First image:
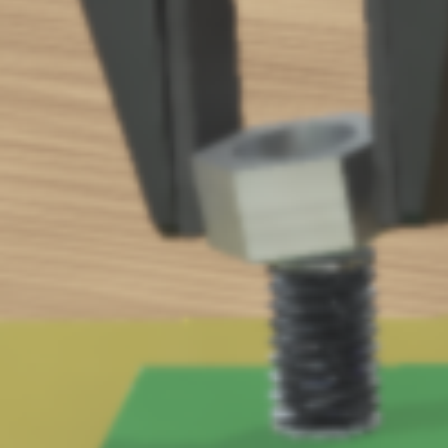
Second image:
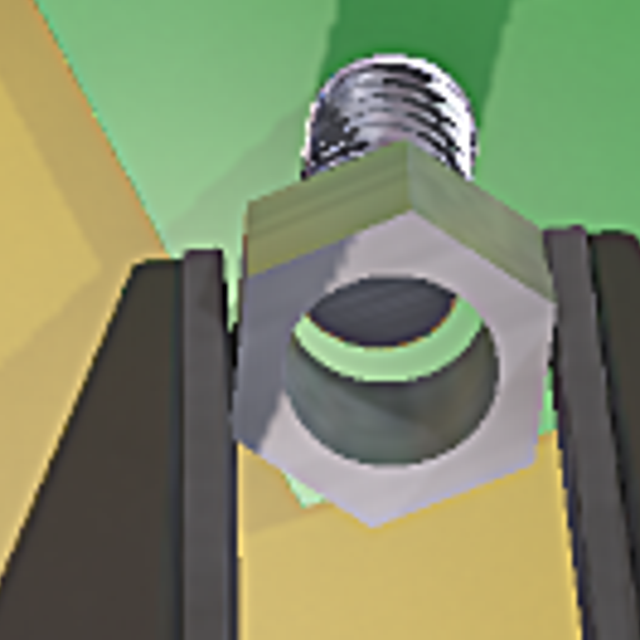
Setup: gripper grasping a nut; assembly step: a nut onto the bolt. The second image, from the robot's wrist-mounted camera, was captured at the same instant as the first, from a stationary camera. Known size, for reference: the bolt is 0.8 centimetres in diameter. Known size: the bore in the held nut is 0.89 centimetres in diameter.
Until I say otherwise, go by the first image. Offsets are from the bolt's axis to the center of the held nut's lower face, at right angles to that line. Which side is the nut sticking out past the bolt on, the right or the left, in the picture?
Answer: left
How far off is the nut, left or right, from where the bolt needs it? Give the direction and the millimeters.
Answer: 0.6 mm left
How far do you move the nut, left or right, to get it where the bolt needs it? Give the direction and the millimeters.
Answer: 0.6 mm right
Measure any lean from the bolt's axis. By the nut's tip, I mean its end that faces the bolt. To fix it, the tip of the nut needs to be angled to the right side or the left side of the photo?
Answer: It needs to be angled to the left side.
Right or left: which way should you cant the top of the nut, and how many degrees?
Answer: Right, 8 degrees
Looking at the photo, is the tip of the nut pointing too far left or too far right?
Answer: It's pointing too far right.
